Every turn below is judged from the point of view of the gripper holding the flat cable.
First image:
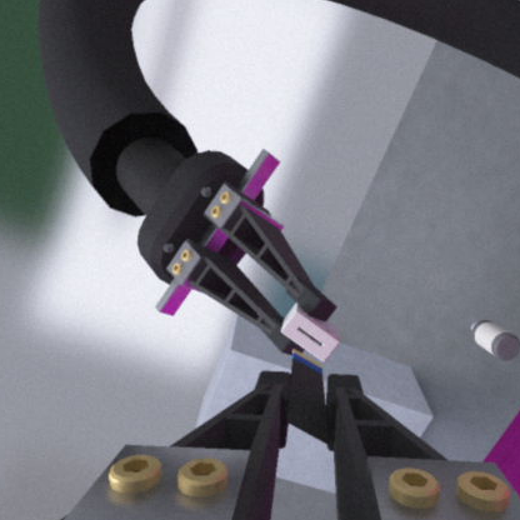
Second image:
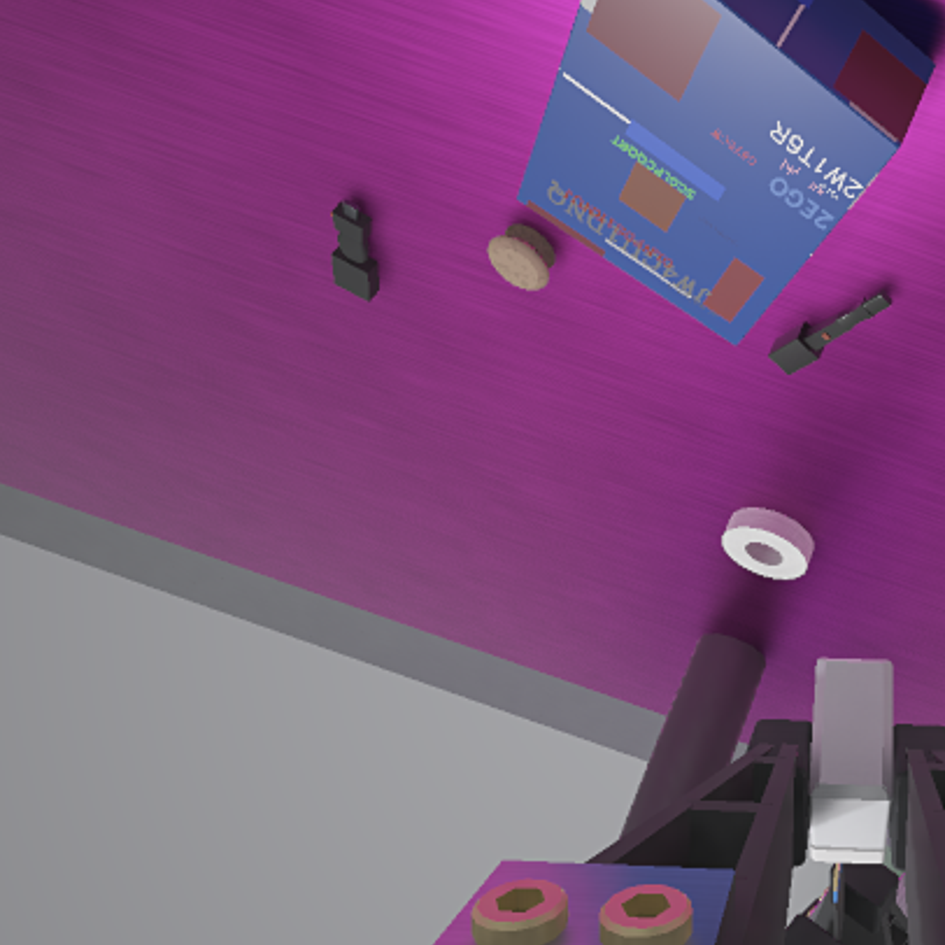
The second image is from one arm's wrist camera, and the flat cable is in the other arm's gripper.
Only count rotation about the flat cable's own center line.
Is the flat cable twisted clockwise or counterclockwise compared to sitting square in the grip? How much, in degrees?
28° clockwise
